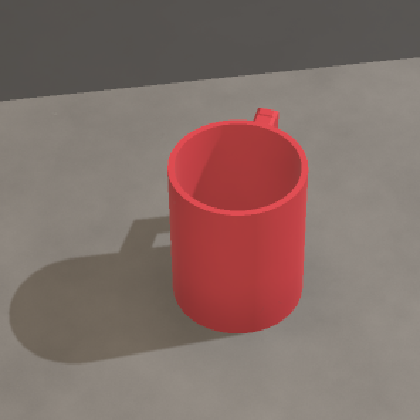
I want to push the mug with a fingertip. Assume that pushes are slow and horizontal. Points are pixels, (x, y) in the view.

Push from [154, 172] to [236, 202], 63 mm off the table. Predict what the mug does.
It slides, and turns counterclockwise by about 25° (seen from above).
